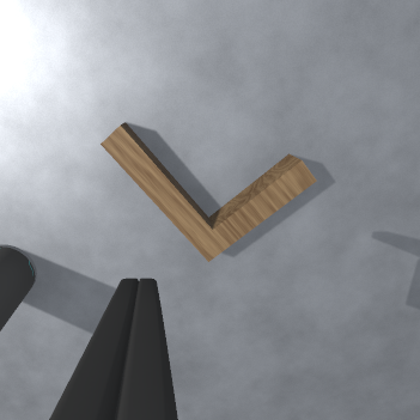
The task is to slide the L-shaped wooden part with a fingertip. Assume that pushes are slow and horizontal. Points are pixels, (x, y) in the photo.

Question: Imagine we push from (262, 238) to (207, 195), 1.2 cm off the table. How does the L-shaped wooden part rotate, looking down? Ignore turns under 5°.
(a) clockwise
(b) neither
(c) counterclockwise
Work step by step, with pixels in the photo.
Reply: In the photo, it goes mostly left.
The center of mass is at (203, 196).
The push's line passes through the center of mass.
Pushing left, through the center of mass, slides it with almost no turn.
Answer: b
